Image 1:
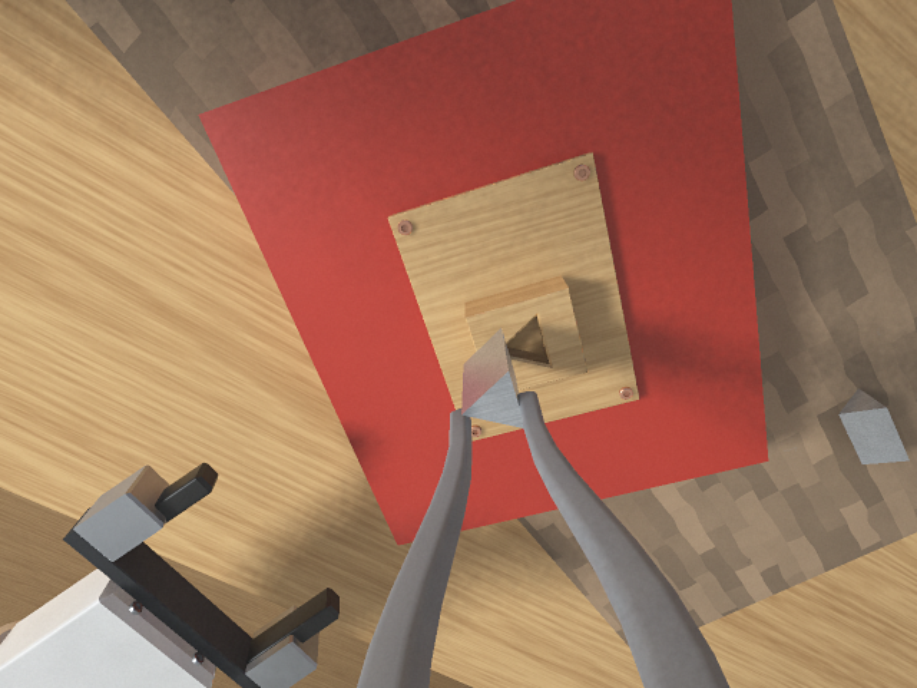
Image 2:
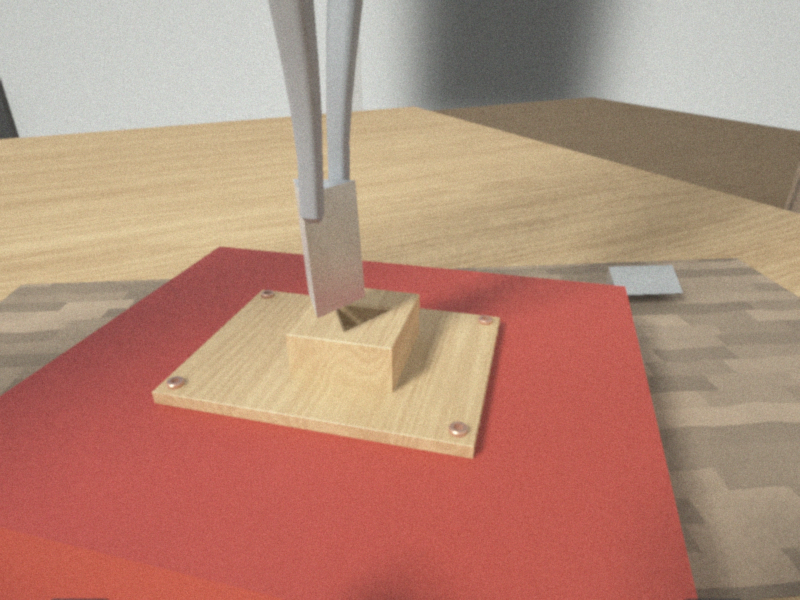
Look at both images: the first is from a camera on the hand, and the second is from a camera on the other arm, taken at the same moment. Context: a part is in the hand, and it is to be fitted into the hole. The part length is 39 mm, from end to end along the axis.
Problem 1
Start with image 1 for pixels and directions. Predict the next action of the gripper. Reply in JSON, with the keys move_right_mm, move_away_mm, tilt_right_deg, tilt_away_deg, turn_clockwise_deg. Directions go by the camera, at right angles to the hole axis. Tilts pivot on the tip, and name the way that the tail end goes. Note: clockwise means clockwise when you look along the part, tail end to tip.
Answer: {"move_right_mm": 13.7, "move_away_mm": 3.3, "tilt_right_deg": 0, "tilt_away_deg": 3, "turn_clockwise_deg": 0}
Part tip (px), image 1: (493, 356)
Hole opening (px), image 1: (528, 345)
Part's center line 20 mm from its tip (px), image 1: (495, 378)
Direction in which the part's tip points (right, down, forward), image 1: [0.02, -0.36, 0.93]
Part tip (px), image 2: (330, 302)
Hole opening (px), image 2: (357, 312)
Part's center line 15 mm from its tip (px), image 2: (325, 260)
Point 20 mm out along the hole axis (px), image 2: (354, 260)
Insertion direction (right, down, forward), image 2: [0.01, 0.88, 0.47]
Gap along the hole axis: 10.4 mm
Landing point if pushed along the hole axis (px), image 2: (332, 329)
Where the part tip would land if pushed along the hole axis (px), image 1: (492, 345)
